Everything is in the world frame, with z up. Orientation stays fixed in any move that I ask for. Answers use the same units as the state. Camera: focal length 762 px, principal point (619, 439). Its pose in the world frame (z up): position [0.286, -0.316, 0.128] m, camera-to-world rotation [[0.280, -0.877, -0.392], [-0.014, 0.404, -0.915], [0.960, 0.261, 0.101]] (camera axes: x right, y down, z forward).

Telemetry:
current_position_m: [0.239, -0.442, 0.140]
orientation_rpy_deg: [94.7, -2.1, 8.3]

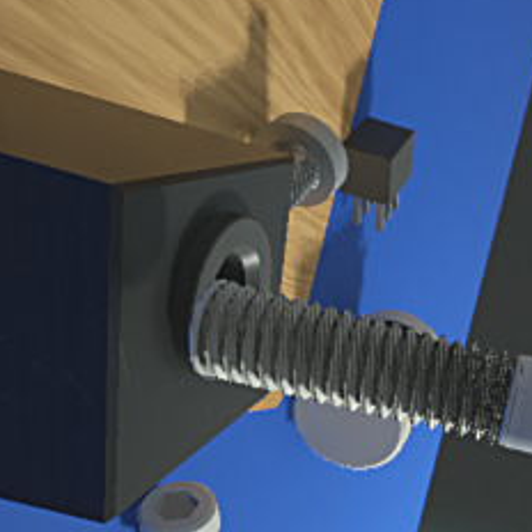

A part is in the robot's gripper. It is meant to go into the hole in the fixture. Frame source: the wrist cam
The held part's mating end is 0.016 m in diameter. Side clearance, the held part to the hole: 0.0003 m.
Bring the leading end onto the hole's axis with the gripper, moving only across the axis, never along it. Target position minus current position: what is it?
[-0.003, -0.021, 0.000]
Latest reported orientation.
[94.7, -2.1, 8.3]
